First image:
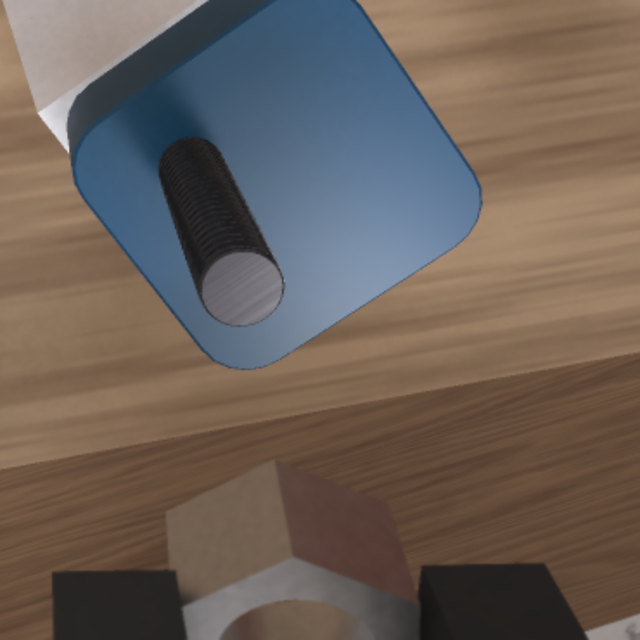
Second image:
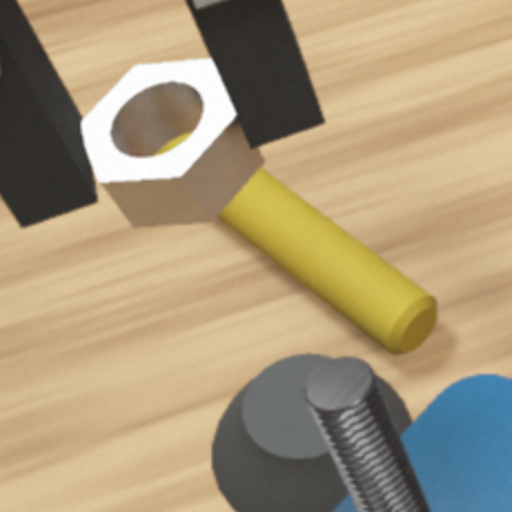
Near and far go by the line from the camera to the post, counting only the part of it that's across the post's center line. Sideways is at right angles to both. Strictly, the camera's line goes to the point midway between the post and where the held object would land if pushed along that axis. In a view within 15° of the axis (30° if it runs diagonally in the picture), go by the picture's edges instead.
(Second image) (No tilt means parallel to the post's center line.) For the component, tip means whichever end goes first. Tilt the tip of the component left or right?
Left

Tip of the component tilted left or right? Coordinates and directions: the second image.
Right

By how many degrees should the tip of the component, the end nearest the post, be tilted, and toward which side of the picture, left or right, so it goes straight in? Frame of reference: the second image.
5° to the left

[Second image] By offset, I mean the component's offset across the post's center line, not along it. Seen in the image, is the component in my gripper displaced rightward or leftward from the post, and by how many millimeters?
Leftward, 5.5 mm

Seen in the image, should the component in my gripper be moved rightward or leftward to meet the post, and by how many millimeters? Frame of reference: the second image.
Rightward, 5.5 mm

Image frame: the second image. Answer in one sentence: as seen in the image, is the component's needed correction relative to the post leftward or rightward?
Its needed correction is rightward.

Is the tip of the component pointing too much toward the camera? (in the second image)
No

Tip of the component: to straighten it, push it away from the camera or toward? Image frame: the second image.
Toward
